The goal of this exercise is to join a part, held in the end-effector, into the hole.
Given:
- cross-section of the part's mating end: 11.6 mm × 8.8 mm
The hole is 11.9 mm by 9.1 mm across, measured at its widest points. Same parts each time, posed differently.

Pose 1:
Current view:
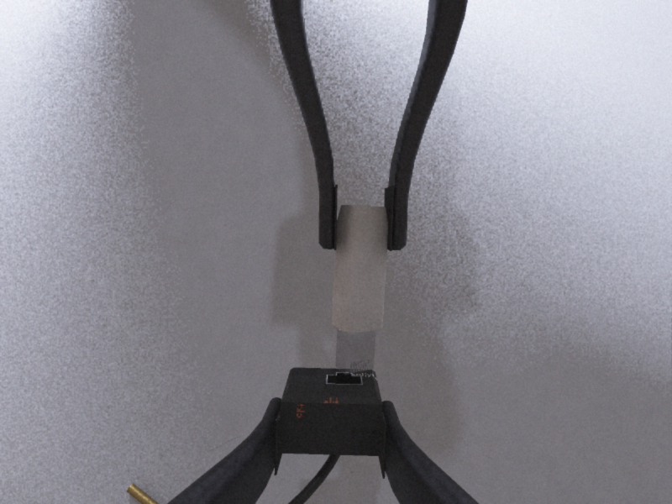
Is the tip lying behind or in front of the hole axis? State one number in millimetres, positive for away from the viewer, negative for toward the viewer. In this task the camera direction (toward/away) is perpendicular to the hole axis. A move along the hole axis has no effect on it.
-0.4
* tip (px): [354, 368]
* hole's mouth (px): [344, 379]
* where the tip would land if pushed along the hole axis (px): [354, 380]

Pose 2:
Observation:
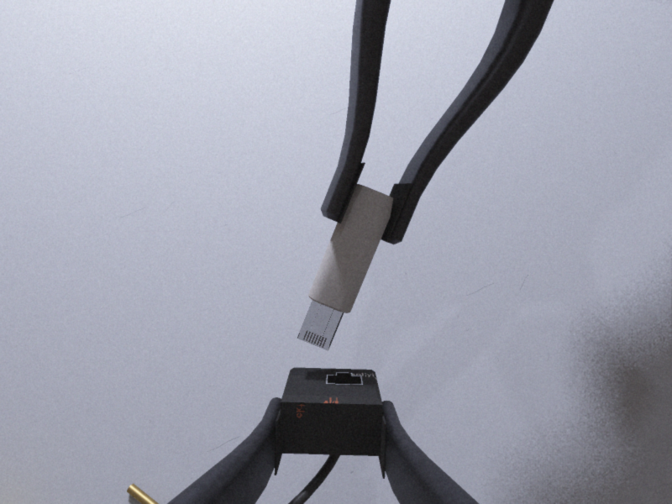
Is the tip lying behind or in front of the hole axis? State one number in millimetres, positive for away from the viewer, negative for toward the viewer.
1.9
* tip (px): [313, 341]
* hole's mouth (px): [344, 379]
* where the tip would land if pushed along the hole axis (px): [312, 376]

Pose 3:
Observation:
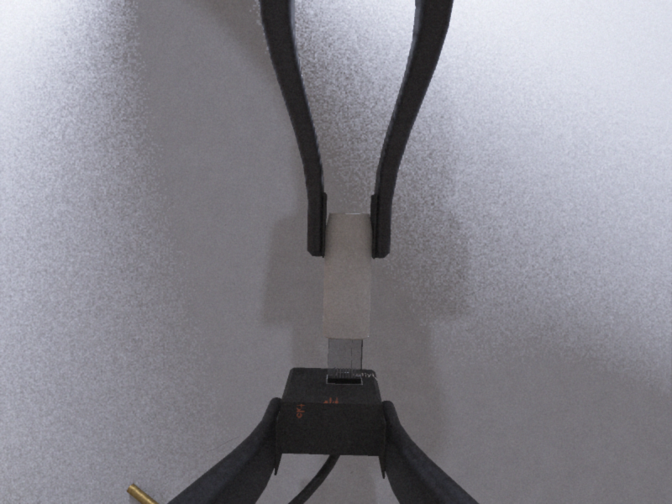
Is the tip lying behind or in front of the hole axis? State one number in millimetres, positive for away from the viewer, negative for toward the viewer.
0.0
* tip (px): [344, 375]
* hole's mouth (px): [344, 379]
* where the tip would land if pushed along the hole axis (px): [344, 379]

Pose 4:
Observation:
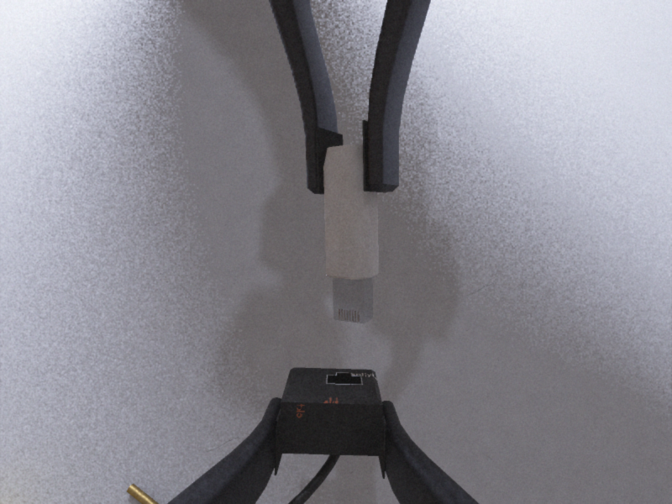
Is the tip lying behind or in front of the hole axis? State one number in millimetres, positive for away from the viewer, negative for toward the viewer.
-3.0
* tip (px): [353, 319]
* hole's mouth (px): [344, 379]
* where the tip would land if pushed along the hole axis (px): [351, 383]

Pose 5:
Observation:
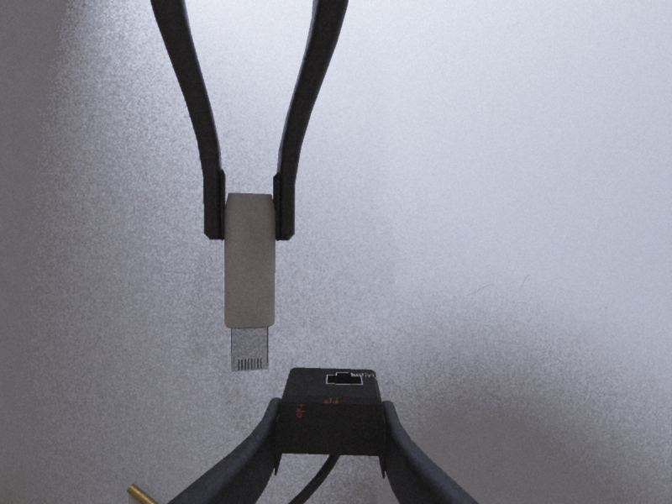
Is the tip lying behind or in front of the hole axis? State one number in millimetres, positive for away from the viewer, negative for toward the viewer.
-5.0
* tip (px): [249, 366]
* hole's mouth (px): [344, 379]
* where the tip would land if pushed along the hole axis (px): [249, 387]

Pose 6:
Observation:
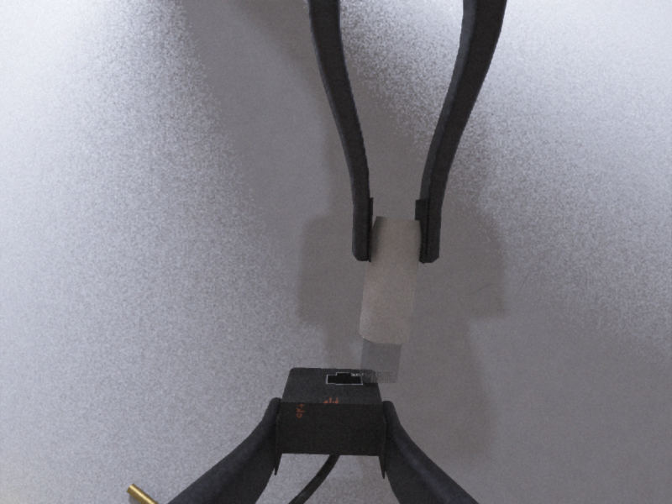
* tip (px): [377, 379]
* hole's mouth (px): [344, 379]
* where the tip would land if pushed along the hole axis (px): [377, 381]

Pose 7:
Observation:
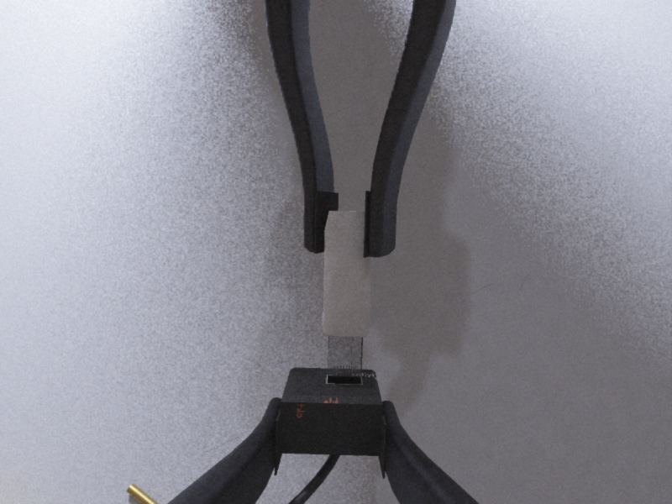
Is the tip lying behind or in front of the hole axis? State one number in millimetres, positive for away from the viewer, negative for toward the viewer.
0.1
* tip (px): [344, 373]
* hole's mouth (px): [344, 379]
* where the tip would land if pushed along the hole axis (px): [344, 379]

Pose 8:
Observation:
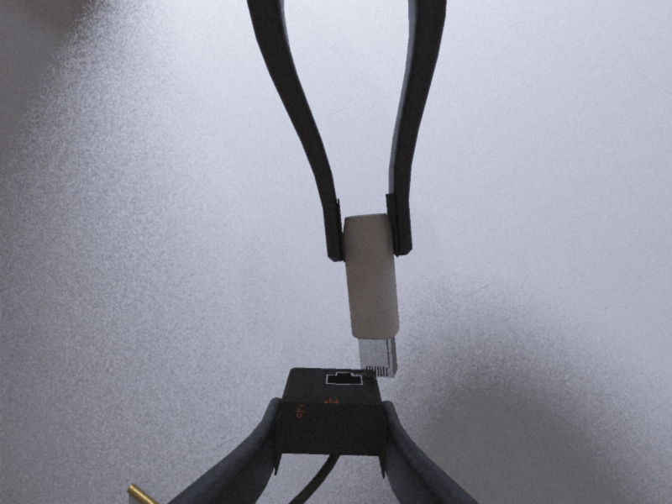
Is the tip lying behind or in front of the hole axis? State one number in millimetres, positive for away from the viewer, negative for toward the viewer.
3.7
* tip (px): [379, 373]
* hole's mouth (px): [344, 379]
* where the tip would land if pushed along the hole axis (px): [379, 377]
